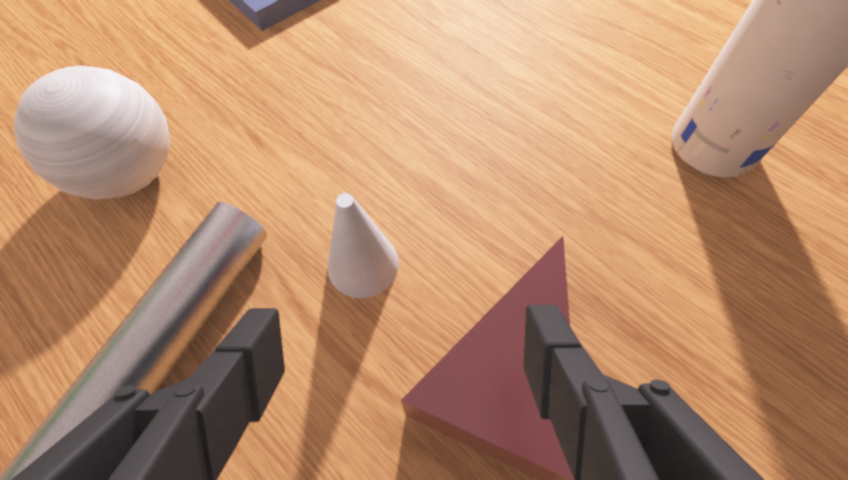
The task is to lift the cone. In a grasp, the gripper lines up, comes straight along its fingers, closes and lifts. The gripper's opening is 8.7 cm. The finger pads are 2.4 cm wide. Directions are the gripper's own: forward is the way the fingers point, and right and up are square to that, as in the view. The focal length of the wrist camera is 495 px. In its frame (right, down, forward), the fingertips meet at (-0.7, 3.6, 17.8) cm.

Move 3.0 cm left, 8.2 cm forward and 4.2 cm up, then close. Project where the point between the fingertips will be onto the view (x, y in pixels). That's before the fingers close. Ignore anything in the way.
(347, 186)

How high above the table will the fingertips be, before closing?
5.2 cm

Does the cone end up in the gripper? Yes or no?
Yes

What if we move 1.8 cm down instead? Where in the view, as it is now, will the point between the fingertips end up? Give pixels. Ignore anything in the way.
(404, 383)

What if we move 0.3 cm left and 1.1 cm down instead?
(395, 367)

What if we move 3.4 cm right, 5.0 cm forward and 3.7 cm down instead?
(482, 359)
